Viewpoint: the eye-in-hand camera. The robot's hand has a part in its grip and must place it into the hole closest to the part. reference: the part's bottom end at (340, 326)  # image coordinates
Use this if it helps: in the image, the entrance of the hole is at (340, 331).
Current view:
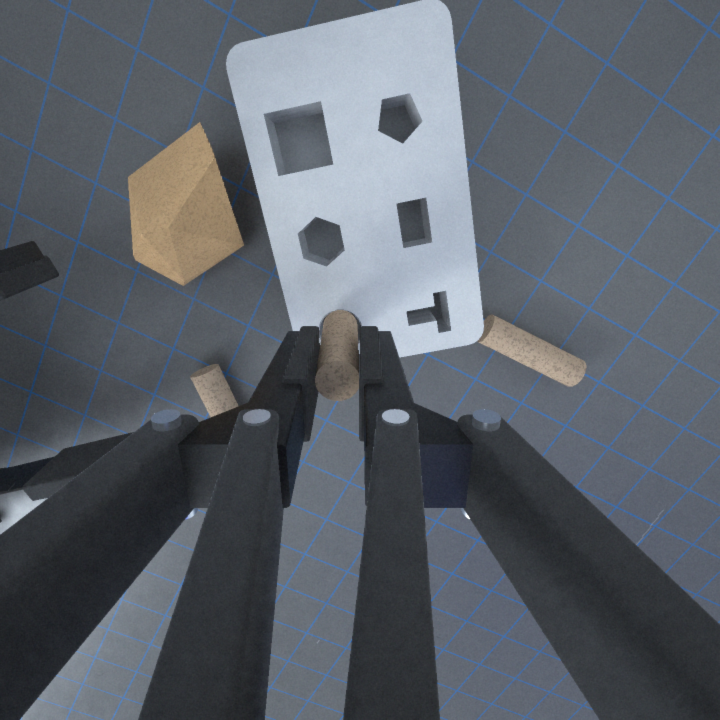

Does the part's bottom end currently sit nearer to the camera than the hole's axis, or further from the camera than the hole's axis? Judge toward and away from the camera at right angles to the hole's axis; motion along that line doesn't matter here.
nearer
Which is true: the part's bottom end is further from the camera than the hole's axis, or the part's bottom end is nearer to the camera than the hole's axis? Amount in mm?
2 mm nearer
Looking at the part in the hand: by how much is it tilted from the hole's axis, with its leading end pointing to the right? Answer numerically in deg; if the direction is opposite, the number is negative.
-2
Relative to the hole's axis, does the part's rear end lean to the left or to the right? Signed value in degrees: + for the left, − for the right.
-2
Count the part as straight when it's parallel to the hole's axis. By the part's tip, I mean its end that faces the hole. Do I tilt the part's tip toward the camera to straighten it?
No.
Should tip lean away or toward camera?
away
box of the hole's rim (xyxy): [319, 310, 361, 351]
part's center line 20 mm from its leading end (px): (339, 350)
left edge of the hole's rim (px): (319, 328)
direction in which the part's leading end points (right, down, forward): [-0.02, -0.41, 0.91]
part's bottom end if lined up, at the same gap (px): (340, 333)
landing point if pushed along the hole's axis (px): (340, 324)
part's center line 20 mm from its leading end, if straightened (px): (337, 345)
